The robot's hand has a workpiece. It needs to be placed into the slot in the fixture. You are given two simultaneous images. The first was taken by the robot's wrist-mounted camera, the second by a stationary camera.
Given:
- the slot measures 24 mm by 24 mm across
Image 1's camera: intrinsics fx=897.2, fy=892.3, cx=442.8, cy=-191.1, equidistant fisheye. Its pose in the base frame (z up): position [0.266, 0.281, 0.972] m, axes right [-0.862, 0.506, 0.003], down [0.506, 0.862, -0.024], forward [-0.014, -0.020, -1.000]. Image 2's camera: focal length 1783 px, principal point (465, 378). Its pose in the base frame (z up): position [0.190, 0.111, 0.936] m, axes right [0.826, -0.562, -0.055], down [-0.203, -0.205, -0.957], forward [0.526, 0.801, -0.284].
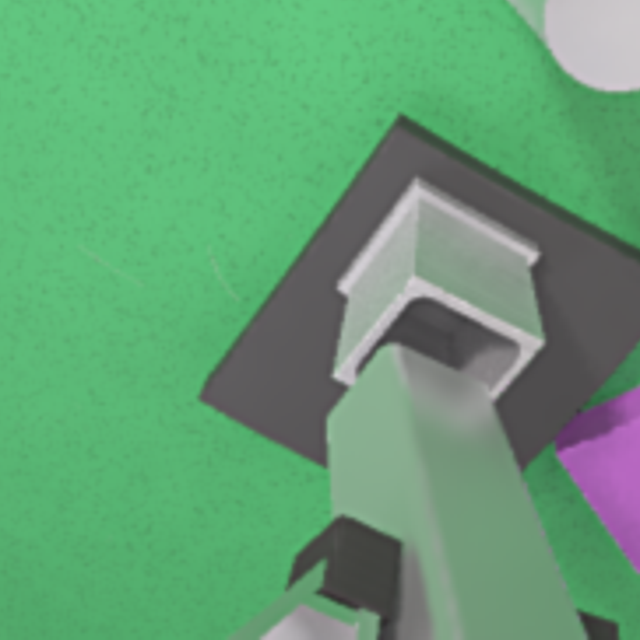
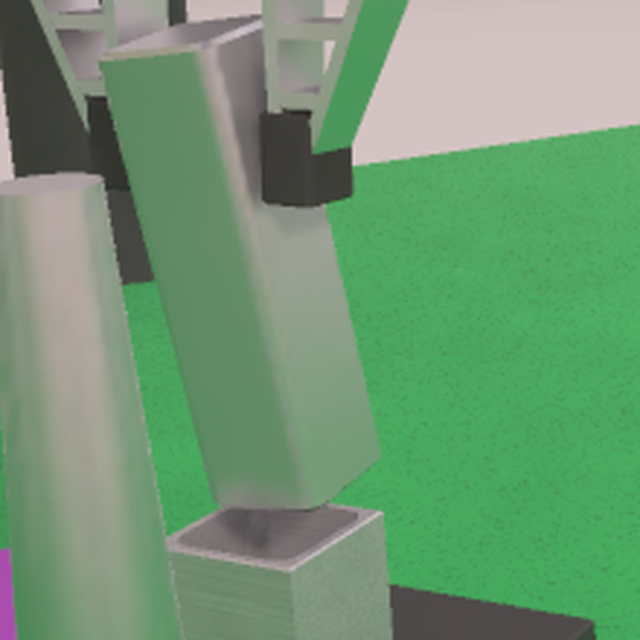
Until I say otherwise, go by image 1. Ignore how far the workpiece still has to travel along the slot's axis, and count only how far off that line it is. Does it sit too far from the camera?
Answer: Yes.
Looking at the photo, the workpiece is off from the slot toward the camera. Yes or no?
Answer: No
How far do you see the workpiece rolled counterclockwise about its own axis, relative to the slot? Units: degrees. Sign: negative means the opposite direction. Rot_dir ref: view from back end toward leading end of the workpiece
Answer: 0.0
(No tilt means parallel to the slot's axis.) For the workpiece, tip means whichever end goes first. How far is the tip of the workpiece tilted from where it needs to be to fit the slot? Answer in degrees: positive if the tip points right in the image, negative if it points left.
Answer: -7.9°
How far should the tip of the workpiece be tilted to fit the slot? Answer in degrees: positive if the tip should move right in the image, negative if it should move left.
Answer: +7.9°
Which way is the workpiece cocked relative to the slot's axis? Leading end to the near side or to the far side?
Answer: Far side
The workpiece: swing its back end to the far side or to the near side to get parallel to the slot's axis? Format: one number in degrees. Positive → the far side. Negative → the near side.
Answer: 3.1
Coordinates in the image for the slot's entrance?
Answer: (437, 363)
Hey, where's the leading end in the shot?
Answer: (407, 405)
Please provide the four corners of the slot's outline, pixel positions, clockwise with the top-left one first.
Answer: (417, 289), (529, 346), (456, 430), (347, 376)
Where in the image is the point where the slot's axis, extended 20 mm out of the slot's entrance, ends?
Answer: (437, 426)
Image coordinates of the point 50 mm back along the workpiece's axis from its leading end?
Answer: (448, 590)
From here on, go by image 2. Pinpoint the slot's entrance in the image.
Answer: (268, 527)
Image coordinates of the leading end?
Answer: (299, 482)
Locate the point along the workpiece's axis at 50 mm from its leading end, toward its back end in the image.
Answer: (230, 202)
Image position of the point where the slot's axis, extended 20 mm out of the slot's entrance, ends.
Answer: (258, 414)
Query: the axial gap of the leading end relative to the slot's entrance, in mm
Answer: 5.3 mm
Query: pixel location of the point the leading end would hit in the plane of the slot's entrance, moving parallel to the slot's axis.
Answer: (301, 511)
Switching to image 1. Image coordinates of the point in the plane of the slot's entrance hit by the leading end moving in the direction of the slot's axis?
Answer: (408, 389)
